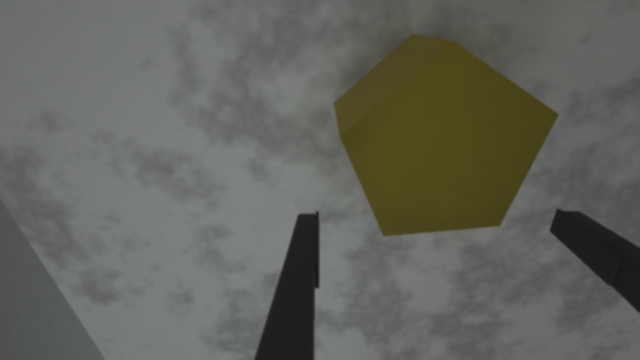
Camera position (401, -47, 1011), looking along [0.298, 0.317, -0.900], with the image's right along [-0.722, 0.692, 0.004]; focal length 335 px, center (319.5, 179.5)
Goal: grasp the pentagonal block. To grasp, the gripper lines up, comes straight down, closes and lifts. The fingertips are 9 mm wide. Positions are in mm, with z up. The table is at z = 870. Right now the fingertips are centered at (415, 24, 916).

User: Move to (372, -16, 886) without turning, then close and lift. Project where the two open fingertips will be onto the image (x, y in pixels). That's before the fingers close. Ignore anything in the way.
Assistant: (327, 27) and (558, 25)

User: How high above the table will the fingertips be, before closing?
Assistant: 16 mm

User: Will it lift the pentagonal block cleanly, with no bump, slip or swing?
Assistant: No.
